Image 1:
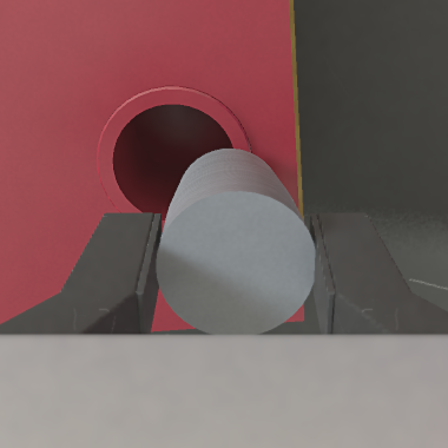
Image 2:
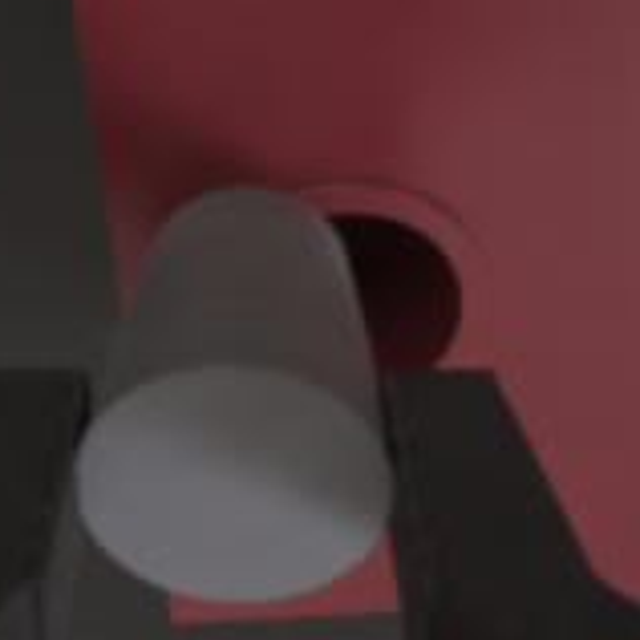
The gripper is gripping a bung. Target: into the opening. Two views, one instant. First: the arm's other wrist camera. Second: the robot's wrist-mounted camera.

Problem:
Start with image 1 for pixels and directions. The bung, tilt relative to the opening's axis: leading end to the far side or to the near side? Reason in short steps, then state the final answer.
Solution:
Leading end at [229, 198]
30 mm back along its center line: [235, 256]
If it were straight, that would be at [228, 260]
The difference has a component of 4.7 px to the near side
At about 5.34 px/mm, that's 4.7 / 5.34 = 0.9 mm
Its rear end leans asin(0.9 / 30) = 2° that way, so its leading end points to the far side
So: far side
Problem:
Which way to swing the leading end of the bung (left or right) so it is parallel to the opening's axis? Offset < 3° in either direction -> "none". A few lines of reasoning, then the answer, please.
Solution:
Leading end at [229, 198]
30 mm back along its center line: [235, 256]
If it were straight, that would be at [228, 260]
The difference has a component of 6.7 px right
At about 5.89 px/mm, that's 6.7 / 5.89 = 1.1 mm
Its rear end leans asin(1.1 / 30) = 2° that way, so its leading end points left
So: none
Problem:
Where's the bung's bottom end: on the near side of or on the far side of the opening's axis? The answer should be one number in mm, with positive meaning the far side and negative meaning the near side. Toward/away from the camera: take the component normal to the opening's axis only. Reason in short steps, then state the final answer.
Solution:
Image 1: leading end at [229, 198], opening at [174, 165]
Image 2: leading end at [247, 275], opening at [348, 314]
Let g be the gap along the axis, d the offset away from image 1's camera, and s the offset to the right in image 1
s ≈ 12.1 mm
In image 1 it looks 3.9 mm out along the axis: 0.32 g + 0.94 d - 0.12 s = 3.9
In image 2 it looks -5.7 mm out along the axis: 0.54 g - 0.8 d - 0.26 s = -5.7
Solving: g = 2.5 mm, d = 4.9 mm
So: 4.9
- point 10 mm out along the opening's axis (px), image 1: [170, 181]
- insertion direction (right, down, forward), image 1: [0.00, -0.40, 0.92]
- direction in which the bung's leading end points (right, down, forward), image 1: [-0.04, -0.38, 0.92]
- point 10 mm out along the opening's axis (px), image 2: [355, 365]
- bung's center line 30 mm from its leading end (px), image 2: [235, 460]
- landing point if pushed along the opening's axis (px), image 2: [247, 264]
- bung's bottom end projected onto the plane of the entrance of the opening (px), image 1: [229, 194]
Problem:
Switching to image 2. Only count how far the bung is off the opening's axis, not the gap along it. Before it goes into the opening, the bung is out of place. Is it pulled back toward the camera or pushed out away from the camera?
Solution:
Pulled back
